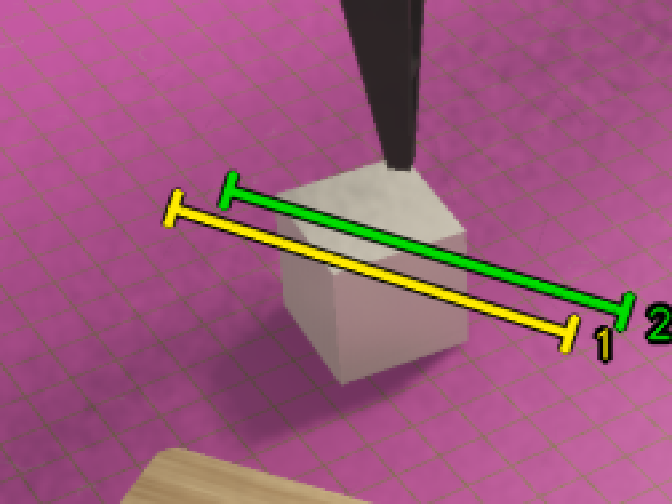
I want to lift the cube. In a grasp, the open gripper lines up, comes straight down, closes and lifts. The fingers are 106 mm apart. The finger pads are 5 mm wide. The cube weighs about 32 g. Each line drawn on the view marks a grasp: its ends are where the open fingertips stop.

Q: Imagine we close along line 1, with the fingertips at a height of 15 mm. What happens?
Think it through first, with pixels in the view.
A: Open fingertips: (173, 208) and (569, 334)
Way in: clear.
The fingers overlap it by 18 mm from their tips.
Width at the pads: 42 mm
Once gripped, the pads press on it about 25° from head-on.
Weight: about 32 g
Center of mass: (372, 268), 1 mm horizontally from the middle of where it's gripped
The pads can hold that.
Answer: It's held firmly, and lifts cleanly.
